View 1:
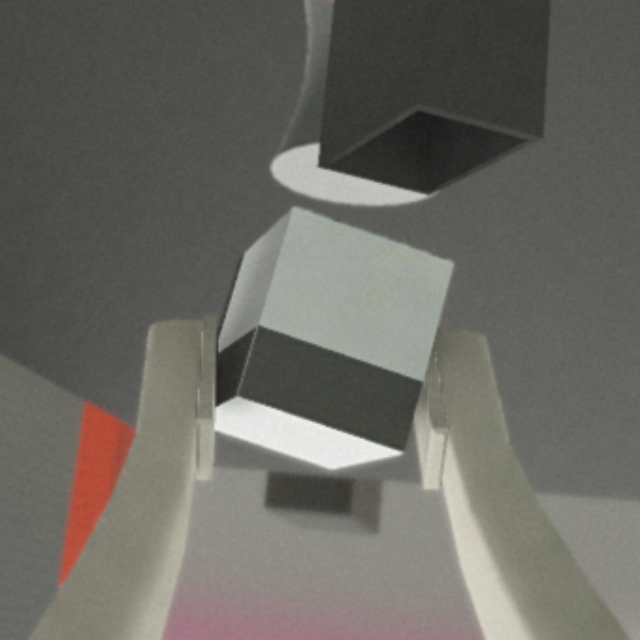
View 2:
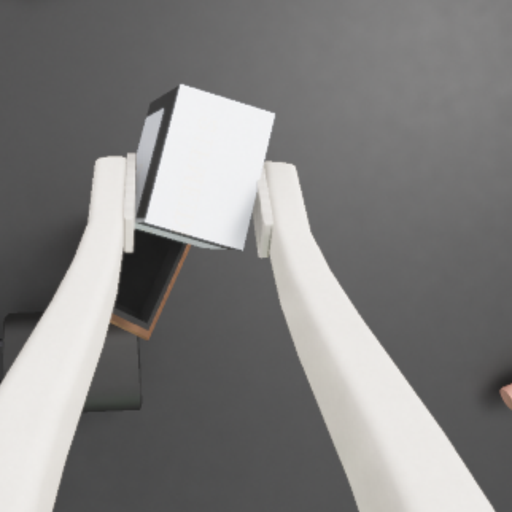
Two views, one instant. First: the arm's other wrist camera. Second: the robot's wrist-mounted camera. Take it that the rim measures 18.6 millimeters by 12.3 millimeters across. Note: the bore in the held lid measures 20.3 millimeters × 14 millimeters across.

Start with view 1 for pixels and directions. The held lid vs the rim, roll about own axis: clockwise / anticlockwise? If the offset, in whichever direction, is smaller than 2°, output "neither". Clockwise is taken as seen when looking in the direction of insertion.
Anticlockwise
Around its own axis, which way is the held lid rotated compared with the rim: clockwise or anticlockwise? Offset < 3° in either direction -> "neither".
Anticlockwise
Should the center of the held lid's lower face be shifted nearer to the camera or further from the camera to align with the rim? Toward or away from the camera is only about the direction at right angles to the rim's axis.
Nearer
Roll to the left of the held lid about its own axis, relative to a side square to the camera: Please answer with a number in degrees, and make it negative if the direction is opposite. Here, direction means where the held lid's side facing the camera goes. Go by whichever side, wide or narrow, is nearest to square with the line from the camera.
-13
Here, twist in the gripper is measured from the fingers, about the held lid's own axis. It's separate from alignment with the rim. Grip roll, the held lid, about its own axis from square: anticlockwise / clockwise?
Clockwise
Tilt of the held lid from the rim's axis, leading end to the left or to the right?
Right
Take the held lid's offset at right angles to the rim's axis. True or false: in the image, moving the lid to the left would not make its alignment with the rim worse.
False
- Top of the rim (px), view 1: (423, 153)
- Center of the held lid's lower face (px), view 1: (339, 257)
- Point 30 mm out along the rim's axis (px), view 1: (398, 481)
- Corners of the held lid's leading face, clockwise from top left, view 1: (239, 255), (294, 203), (454, 260), (377, 303)
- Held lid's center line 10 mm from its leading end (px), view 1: (313, 348)
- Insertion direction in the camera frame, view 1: [0.14, -0.95, 0.27]
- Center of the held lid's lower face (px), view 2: (176, 175)
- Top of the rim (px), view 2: (139, 269)
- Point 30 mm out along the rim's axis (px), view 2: (154, 278)
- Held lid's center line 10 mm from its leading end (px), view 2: (193, 171)
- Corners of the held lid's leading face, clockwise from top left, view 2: (149, 103), (232, 128), (203, 248), (118, 223)
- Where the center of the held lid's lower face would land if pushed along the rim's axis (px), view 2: (172, 177)
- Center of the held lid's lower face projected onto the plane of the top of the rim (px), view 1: (343, 208)
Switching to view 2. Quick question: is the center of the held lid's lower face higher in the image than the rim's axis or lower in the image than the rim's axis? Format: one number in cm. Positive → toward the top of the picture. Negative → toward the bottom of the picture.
1.72
